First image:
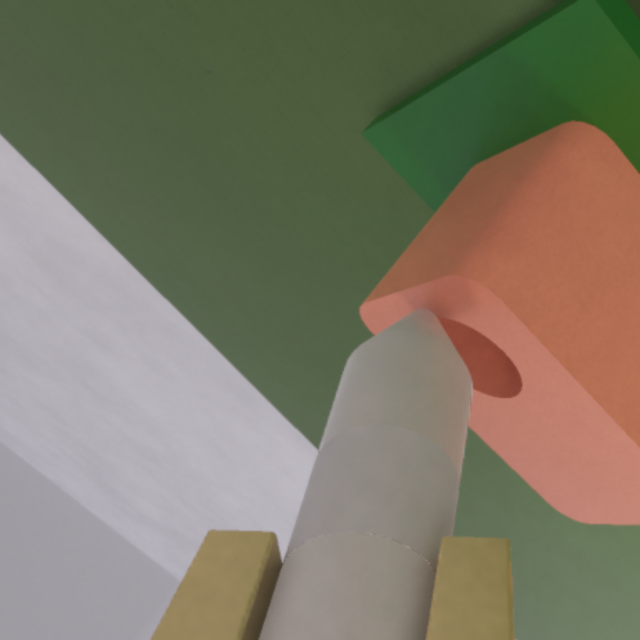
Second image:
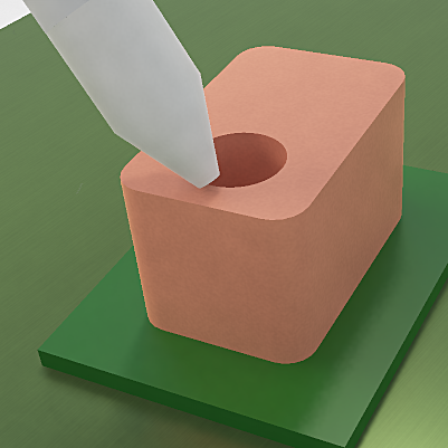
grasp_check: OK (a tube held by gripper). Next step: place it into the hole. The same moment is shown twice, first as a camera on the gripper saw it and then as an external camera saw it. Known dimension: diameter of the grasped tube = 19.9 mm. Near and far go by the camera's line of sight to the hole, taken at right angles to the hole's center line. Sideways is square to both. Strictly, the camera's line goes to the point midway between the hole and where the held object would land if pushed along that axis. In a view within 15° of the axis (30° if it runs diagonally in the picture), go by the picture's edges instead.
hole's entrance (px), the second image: (237,159)
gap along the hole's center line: 1.6 mm
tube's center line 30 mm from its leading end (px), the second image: (120,48)
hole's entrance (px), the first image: (471,359)
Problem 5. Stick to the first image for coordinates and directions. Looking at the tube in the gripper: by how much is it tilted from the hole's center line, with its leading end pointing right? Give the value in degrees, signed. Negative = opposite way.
-14
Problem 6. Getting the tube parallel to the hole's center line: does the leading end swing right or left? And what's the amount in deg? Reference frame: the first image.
right, 14°
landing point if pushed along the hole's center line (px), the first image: (428,314)
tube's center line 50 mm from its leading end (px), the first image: (374,535)
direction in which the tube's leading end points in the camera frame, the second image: [0.55, 0.78, 0.29]
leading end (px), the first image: (423,321)
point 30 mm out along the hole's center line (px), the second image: (222,19)
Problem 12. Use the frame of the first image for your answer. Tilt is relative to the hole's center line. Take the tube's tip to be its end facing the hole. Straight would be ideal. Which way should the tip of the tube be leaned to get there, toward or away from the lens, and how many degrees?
Toward the lens, 32°
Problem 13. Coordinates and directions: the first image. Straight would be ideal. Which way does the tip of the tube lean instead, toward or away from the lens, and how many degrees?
Away from the lens, 32°
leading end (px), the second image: (209,181)
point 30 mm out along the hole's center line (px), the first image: (372,497)
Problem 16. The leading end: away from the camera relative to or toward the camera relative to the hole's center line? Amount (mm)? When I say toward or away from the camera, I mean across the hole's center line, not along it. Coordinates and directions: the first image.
toward, 4.1 mm
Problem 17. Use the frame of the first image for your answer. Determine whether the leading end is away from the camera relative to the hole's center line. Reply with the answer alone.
no
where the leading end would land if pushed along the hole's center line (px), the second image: (210,187)
